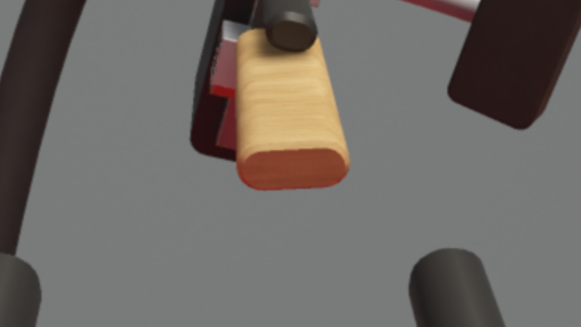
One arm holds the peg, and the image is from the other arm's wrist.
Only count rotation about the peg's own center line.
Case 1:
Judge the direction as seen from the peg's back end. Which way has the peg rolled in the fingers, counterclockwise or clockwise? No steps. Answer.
Clockwise

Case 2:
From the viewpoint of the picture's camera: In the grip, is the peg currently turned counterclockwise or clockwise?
Counterclockwise

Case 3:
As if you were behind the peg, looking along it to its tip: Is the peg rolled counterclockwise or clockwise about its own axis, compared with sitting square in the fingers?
Clockwise

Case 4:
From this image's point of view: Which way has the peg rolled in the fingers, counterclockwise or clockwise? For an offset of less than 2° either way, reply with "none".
Counterclockwise
